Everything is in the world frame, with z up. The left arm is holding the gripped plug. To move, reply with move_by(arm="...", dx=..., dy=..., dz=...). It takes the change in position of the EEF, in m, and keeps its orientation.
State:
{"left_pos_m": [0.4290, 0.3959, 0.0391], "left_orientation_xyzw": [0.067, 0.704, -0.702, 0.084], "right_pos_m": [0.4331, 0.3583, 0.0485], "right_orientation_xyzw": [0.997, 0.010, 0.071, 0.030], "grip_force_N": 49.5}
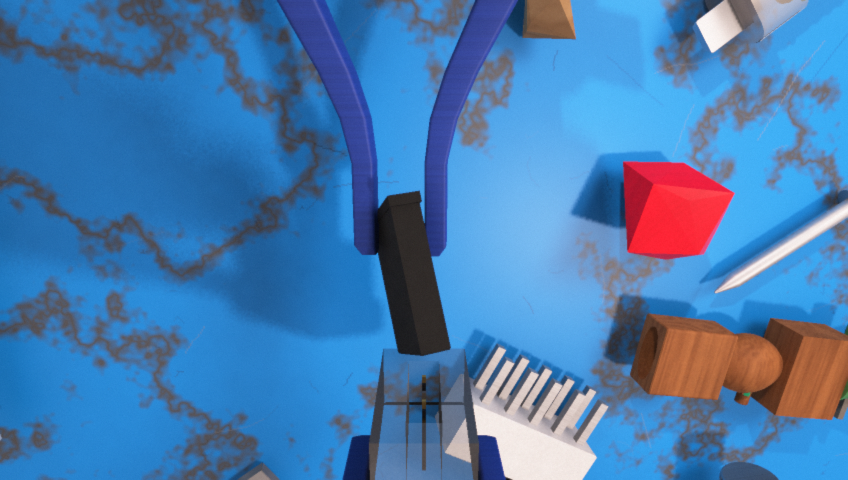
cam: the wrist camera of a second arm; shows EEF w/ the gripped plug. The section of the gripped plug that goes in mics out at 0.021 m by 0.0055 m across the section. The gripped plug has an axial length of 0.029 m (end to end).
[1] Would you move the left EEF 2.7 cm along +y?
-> move_by(arm="left", dx=0.0000, dy=0.0270, dz=0.0000)
